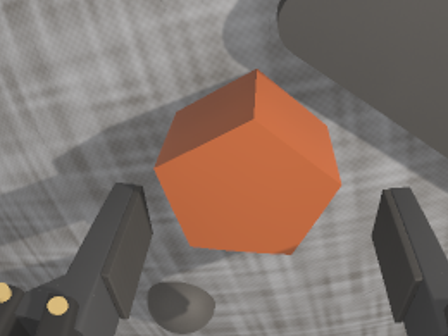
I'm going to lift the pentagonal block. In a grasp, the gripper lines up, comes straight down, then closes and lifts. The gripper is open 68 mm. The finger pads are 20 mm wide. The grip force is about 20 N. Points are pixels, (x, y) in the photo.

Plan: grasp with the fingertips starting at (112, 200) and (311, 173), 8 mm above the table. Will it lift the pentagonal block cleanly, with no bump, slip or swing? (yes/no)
no
